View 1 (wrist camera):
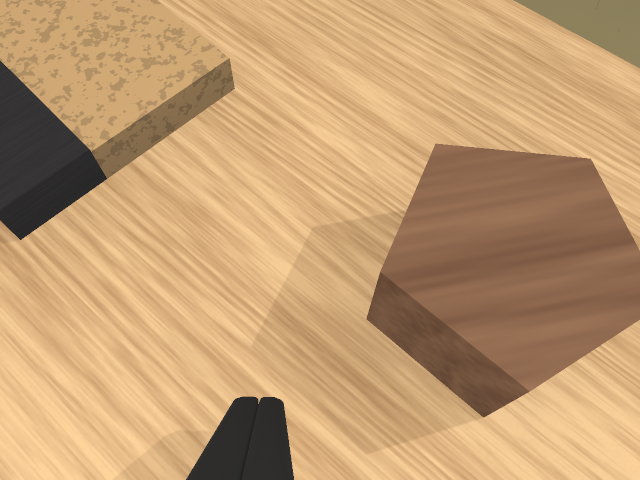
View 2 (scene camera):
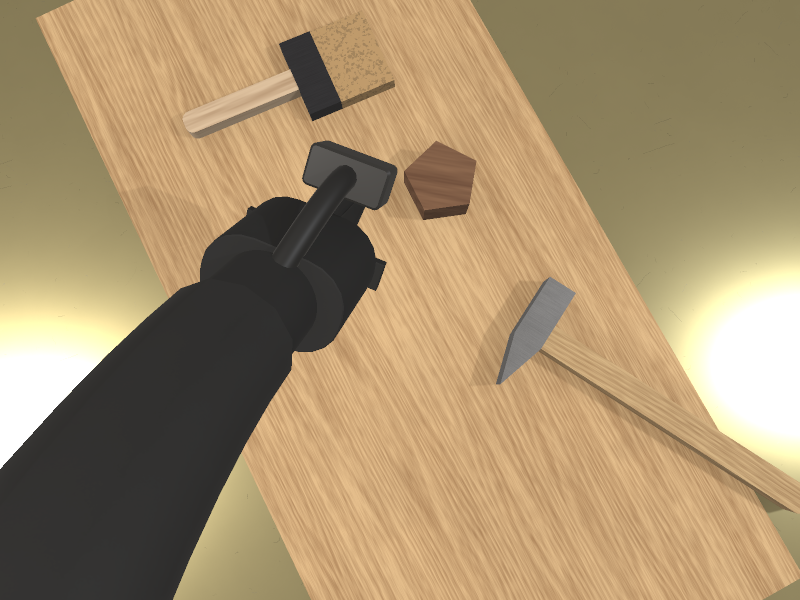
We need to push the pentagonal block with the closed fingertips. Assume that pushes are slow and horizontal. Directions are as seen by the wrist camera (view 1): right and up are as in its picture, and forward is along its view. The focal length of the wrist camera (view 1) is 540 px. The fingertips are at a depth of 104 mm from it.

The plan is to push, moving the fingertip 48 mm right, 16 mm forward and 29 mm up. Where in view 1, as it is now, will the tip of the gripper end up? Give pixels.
[481, 251]

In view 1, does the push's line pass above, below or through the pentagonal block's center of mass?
Above it

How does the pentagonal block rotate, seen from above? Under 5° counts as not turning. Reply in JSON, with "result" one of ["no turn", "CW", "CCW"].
{"result": "CW"}
